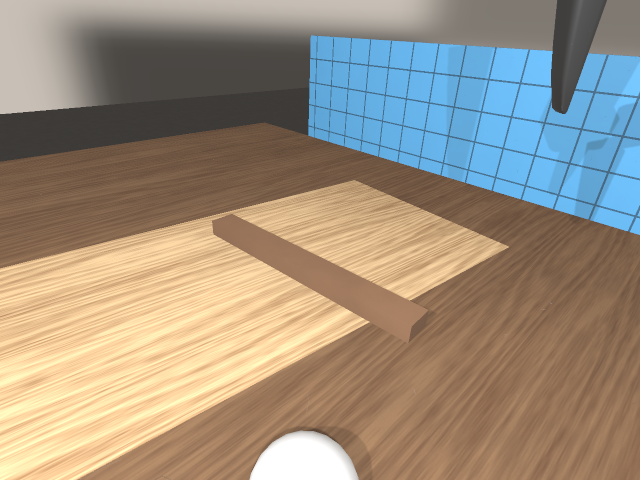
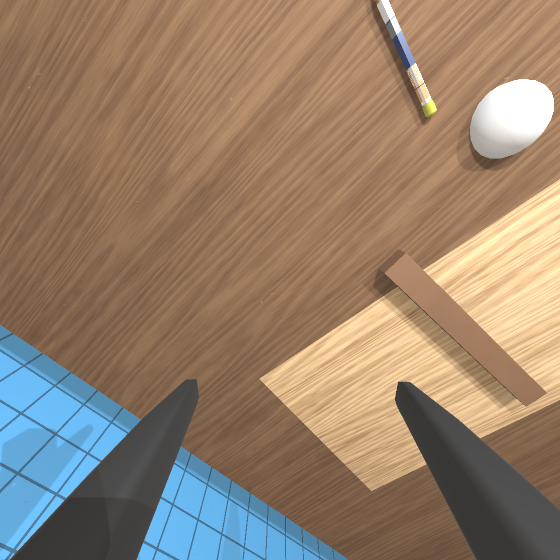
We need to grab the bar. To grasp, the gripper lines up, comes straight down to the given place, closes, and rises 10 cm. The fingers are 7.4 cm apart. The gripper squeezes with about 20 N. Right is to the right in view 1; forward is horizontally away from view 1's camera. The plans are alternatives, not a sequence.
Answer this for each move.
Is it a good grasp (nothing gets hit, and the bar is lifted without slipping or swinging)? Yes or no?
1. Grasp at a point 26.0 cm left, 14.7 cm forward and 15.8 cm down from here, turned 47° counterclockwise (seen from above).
Yes
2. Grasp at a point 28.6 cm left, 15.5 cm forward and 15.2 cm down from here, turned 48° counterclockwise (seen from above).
No
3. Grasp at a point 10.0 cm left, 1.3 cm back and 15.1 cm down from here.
No
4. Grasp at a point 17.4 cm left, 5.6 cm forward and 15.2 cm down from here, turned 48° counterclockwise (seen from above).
Yes
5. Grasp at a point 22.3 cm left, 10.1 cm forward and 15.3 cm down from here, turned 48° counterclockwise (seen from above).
Yes
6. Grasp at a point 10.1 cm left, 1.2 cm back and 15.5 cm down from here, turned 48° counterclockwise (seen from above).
Yes
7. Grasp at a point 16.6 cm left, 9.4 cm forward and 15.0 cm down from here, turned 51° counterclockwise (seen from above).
No
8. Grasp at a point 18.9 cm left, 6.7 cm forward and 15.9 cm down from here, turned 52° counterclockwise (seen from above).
Yes
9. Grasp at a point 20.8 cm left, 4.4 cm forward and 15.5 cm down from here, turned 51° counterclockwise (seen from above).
No
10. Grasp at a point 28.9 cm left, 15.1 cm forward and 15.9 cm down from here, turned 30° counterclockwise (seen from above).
No
